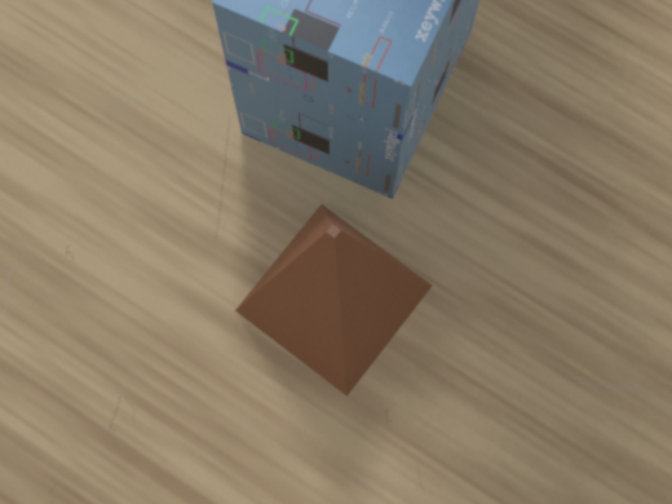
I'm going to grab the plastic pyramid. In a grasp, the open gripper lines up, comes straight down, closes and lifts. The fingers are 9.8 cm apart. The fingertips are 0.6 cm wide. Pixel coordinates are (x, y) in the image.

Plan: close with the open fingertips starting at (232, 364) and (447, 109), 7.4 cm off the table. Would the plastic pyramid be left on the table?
No
